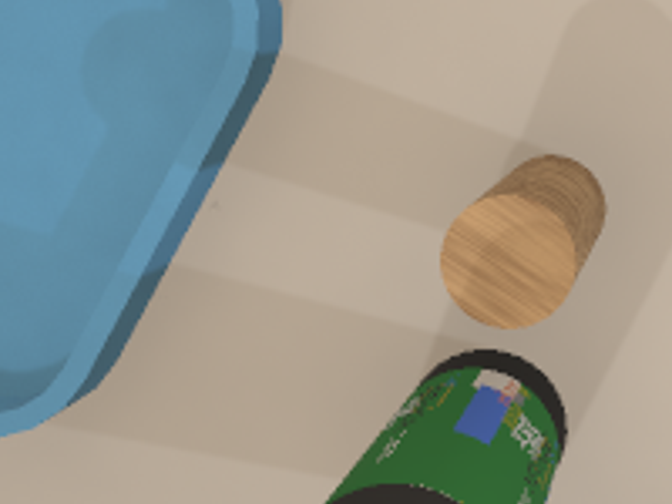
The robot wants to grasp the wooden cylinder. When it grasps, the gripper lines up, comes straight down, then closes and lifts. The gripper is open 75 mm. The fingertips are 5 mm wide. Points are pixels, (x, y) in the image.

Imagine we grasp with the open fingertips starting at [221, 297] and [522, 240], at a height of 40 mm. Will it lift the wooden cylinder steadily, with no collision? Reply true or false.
false
